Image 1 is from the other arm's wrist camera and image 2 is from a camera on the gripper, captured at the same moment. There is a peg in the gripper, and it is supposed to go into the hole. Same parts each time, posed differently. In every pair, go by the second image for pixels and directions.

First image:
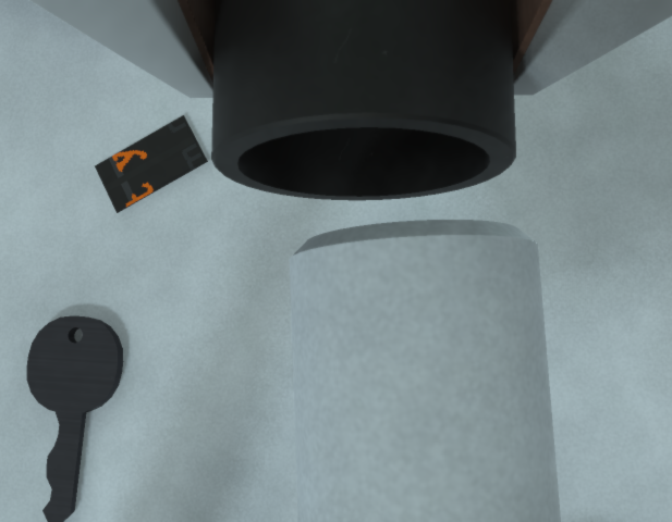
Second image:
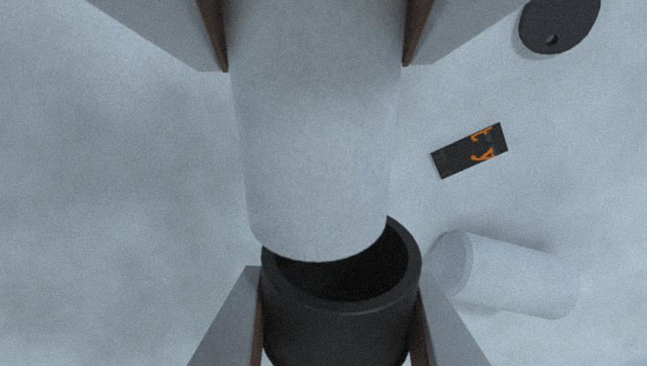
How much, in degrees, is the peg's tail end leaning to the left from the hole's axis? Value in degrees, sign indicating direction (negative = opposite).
2

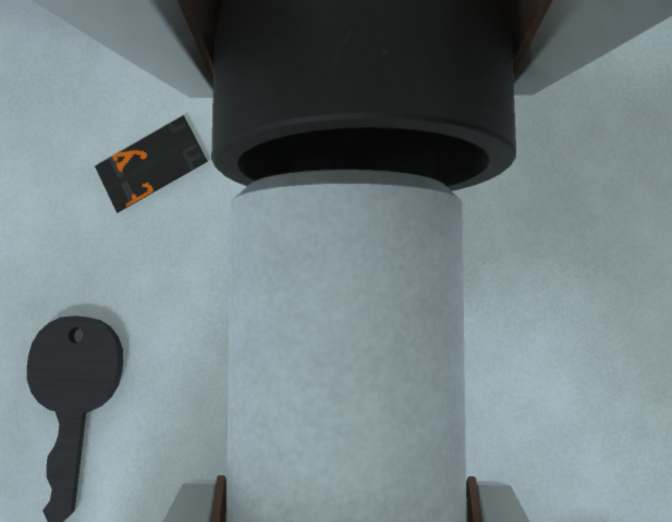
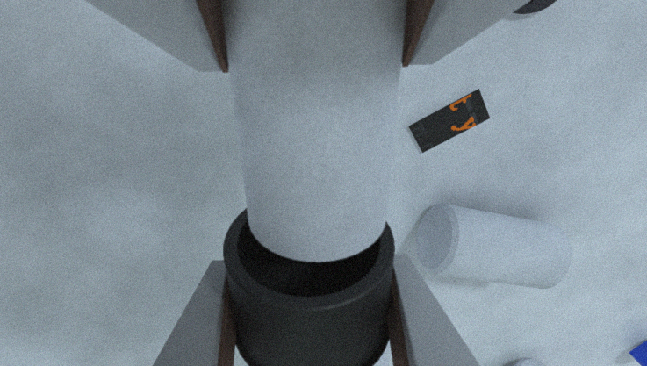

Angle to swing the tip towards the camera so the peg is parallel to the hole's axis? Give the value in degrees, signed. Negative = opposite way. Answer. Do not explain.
-3

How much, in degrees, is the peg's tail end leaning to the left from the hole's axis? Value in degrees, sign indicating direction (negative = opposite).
0

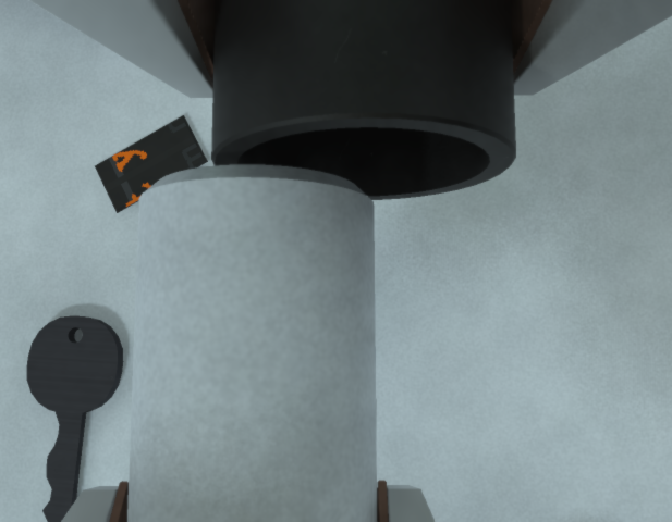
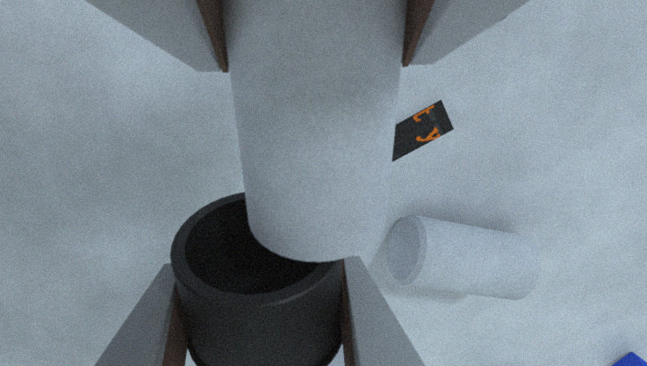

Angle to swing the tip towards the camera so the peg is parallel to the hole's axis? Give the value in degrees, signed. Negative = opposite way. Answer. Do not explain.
0

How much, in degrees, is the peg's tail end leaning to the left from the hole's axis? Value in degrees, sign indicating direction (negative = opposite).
0

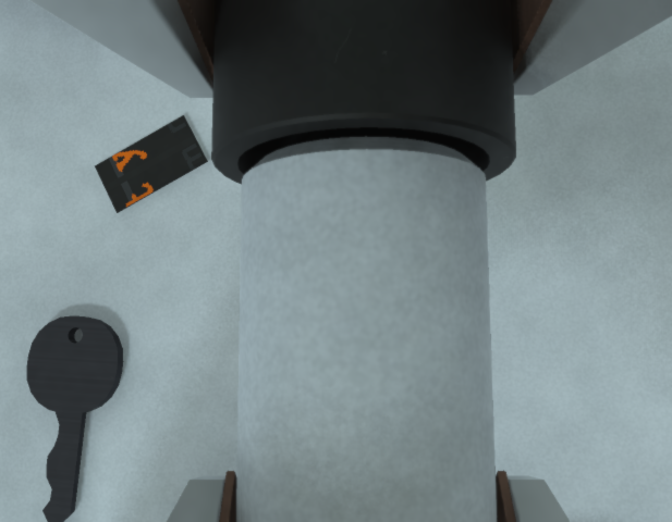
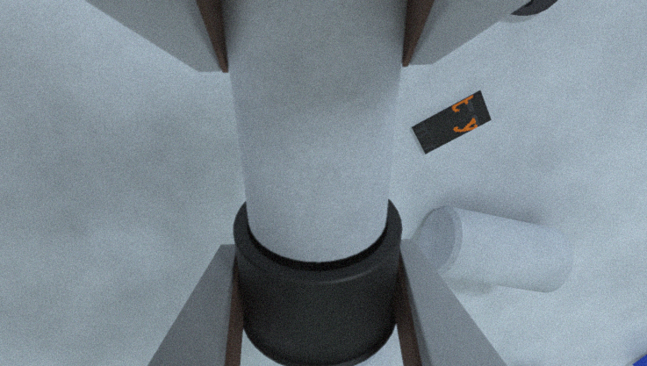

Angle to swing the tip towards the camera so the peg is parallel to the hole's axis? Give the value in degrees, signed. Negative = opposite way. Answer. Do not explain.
0

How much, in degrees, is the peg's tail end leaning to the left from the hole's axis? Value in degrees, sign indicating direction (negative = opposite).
0

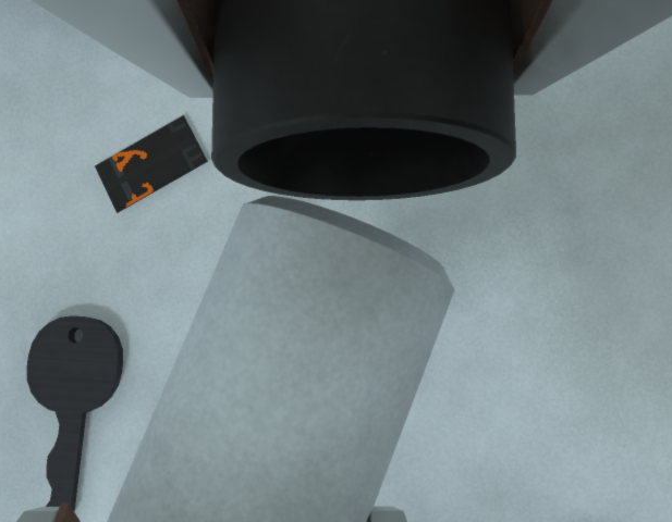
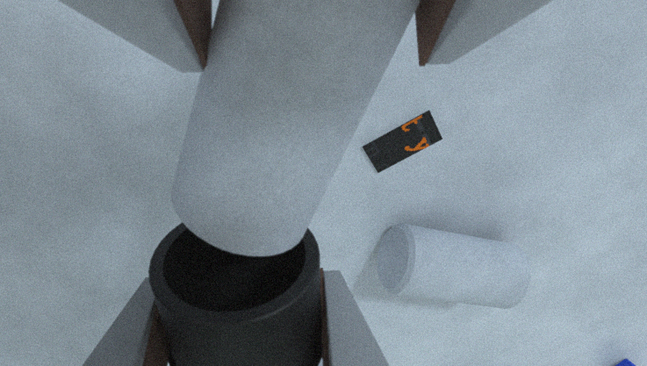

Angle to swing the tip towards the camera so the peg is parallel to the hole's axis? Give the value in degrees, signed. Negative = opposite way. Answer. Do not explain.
5

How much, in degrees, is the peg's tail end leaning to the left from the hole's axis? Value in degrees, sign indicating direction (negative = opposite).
-21
